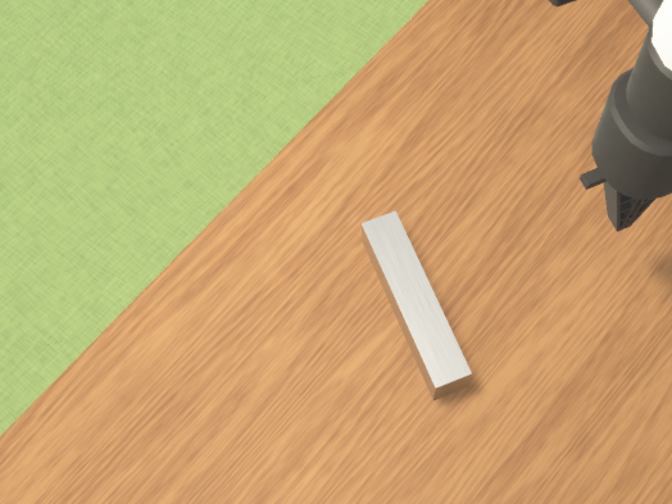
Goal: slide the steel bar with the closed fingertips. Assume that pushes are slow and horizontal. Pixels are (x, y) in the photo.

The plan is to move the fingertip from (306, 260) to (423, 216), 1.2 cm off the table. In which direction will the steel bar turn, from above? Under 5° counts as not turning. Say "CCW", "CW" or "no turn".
CW
